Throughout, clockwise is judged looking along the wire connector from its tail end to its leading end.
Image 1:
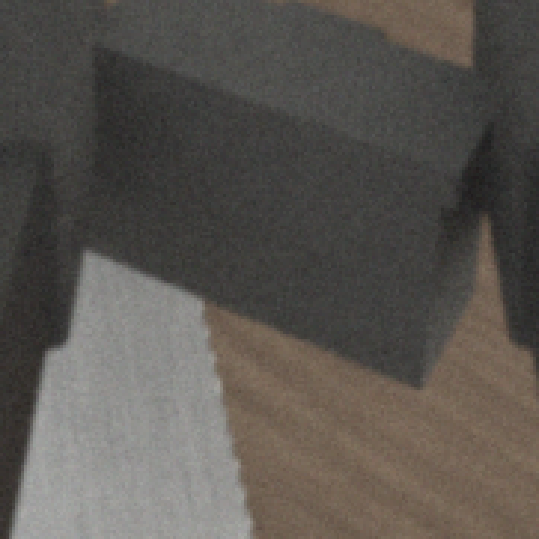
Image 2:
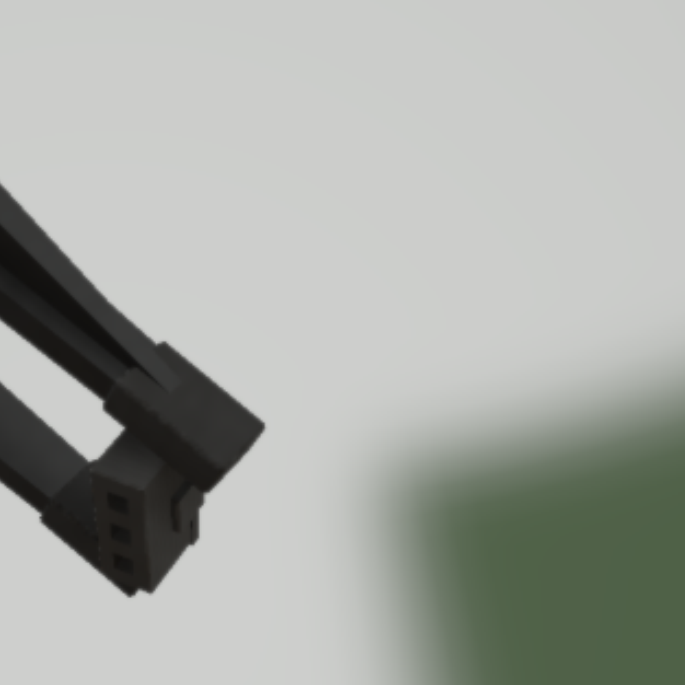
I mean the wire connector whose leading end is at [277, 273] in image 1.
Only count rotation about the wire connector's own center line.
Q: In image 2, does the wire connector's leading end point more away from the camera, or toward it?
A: toward
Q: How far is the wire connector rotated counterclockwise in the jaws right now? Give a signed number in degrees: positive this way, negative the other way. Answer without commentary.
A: -26
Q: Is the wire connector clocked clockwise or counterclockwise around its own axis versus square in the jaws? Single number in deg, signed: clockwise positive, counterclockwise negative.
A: 26
